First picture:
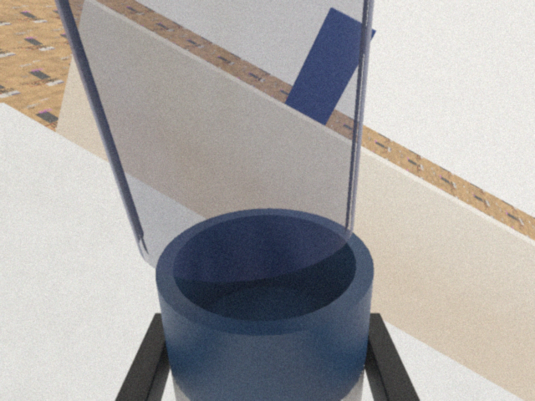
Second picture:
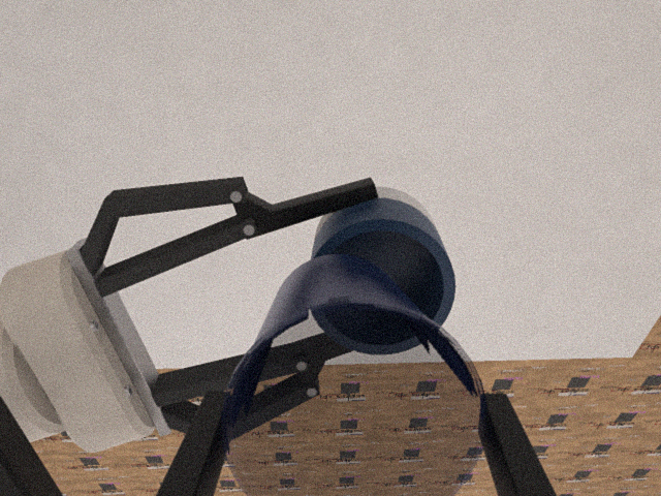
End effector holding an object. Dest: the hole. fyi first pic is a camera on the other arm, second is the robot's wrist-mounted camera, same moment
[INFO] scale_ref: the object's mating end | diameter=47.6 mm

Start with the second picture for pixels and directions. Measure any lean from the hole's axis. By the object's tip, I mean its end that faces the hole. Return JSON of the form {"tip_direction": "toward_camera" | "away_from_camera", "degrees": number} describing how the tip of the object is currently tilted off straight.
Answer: {"tip_direction": "away_from_camera", "degrees": 5}

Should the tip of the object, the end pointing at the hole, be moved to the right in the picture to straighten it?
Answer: Yes

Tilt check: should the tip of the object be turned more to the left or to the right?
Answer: right

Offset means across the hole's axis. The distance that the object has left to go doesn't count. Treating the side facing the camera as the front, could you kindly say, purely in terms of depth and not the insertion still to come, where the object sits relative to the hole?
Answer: Behind it

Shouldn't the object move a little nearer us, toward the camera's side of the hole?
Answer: Yes

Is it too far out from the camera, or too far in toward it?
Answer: Too far out from the camera, 1.0 mm.

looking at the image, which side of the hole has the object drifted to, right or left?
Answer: left
